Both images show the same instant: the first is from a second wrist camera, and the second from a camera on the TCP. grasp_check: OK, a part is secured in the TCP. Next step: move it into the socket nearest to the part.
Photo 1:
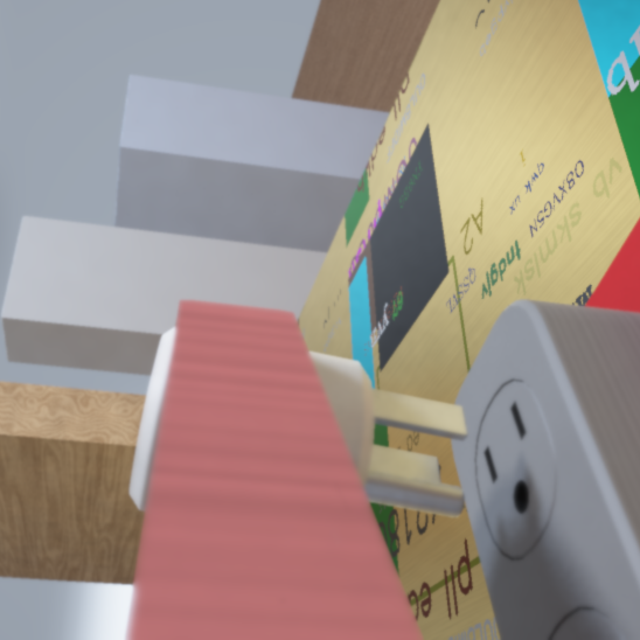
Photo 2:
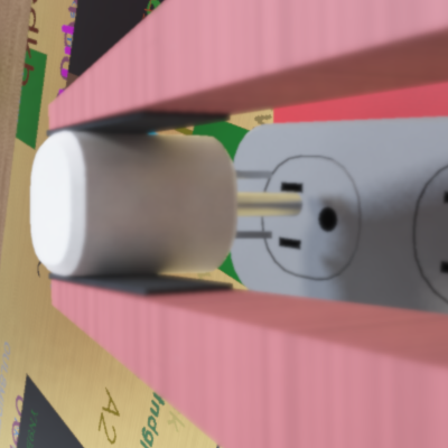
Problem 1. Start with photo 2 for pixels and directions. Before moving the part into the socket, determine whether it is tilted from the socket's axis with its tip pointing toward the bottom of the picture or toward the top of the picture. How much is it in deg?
Down, 1 deg

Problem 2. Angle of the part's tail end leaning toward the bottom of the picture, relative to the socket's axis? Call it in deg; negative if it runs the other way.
-1

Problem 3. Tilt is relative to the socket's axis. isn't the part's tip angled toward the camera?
yes

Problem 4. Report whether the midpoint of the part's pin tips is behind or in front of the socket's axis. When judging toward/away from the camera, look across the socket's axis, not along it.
In front

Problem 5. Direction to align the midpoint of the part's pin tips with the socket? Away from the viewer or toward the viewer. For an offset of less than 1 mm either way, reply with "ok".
Away

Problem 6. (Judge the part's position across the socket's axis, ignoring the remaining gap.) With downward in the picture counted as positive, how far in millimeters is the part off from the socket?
-3 mm

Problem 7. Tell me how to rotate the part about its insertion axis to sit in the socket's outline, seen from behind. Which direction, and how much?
Clockwise, 4 degrees
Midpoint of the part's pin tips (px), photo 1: (455, 473)
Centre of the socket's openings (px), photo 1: (511, 467)
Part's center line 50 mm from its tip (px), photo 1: (151, 414)
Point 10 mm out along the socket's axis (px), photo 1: (456, 462)
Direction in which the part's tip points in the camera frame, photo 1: [0.98, 0.20, 0.05]
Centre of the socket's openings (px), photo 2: (307, 217)
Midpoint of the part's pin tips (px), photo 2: (279, 204)
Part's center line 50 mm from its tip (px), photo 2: (52, 203)
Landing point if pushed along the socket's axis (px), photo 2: (324, 203)
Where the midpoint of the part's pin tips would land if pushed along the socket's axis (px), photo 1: (527, 479)

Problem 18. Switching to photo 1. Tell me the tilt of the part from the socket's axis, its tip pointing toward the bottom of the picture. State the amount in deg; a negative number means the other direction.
6

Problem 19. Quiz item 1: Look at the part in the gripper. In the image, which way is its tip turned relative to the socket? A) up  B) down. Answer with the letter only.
B
